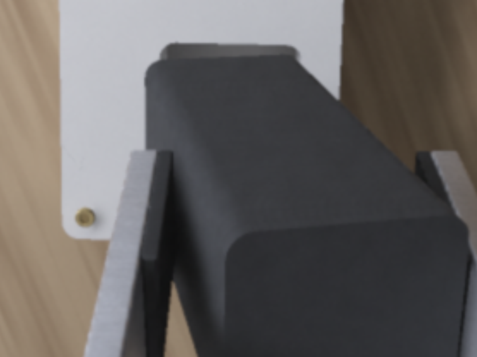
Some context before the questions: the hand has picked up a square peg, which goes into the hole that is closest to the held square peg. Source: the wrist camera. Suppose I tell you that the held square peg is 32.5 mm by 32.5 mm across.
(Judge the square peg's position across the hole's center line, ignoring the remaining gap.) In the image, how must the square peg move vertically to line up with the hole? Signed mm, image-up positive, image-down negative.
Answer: -0.7 mm

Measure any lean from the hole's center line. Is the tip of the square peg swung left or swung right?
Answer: It's swung left.

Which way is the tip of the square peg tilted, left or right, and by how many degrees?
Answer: Left, 12.8 degrees

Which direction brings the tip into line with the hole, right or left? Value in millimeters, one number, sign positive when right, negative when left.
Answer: 1.1

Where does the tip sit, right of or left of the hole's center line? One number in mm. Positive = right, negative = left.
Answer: -1.1

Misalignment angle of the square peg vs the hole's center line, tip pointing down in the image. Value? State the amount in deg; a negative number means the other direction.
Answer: -8.0
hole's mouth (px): [229, 114]
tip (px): [223, 132]
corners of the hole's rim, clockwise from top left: [158, 42], [302, 45], [298, 184], [158, 181]
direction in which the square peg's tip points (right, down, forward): [-0.22, -0.31, 0.92]

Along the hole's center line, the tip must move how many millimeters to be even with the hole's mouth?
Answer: Unclear when looking along the axis: probably 14 to 36 mm. A side view would settle it.
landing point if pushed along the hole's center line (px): [224, 111]
